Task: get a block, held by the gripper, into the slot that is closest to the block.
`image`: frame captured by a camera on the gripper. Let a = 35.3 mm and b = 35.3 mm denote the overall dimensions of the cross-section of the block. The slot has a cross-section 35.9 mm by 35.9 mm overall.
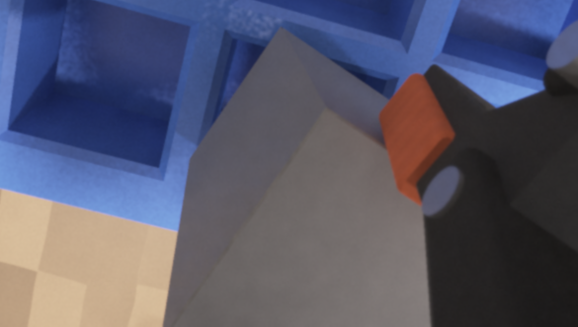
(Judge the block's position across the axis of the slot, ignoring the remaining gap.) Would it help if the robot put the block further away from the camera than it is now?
Yes

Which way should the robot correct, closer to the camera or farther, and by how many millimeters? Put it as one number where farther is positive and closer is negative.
+2 mm

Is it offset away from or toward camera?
Toward

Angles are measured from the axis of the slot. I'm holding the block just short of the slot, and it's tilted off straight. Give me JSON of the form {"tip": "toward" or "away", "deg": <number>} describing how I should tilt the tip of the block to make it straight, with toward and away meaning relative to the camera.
{"tip": "toward", "deg": 5.4}

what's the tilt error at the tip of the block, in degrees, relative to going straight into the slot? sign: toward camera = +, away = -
-5.4°

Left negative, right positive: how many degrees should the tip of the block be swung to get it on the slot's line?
7.5°

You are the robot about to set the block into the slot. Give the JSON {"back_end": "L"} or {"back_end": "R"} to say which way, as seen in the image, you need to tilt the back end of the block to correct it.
{"back_end": "L"}

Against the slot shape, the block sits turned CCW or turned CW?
CW

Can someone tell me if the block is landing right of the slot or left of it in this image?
It's landing right of it.

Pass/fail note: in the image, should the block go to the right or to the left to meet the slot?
To the left
